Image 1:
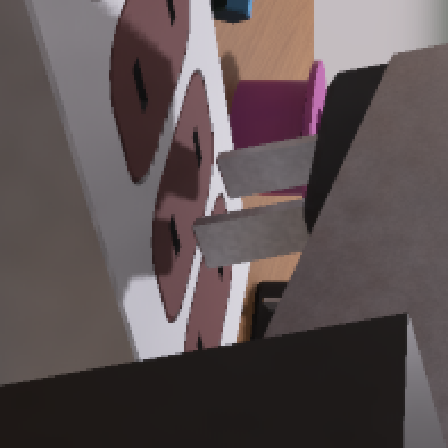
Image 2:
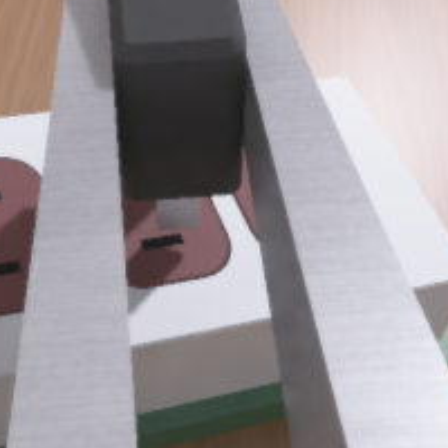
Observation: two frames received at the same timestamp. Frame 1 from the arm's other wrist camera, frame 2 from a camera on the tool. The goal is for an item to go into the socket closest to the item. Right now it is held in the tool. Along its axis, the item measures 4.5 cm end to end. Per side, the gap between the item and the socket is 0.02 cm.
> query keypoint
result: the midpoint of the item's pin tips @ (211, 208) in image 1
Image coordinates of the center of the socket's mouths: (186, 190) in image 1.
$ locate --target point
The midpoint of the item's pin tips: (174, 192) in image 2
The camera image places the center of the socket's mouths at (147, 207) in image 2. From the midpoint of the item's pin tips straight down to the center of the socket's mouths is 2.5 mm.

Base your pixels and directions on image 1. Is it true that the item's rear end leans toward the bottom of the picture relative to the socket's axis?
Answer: No
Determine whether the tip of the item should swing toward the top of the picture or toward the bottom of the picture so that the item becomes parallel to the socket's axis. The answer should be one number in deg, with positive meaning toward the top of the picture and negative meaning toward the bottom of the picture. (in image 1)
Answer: 10
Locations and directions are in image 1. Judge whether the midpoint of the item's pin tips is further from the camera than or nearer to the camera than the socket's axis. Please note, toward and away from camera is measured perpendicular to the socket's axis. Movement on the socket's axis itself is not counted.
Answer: Further
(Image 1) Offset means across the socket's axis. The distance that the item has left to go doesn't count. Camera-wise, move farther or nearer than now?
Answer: Nearer
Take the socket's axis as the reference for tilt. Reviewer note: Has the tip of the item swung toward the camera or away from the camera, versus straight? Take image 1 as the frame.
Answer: The tip has swung 8° away from the camera.
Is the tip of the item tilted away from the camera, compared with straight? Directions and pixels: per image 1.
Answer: Yes
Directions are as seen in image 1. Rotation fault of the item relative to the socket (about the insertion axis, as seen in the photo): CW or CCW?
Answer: CW
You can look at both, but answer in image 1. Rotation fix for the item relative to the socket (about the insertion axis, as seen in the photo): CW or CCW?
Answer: CCW
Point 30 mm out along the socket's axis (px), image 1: (431, 191)
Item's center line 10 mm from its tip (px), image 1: (288, 194)
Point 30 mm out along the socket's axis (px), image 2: (190, 69)
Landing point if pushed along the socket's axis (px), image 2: (171, 202)
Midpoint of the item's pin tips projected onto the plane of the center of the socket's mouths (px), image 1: (191, 208)
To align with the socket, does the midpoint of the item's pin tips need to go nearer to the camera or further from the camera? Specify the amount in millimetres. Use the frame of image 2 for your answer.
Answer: Nearer, 2.5 mm
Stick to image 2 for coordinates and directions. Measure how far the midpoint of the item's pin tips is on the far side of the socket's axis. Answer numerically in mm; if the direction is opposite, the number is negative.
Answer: 2.5
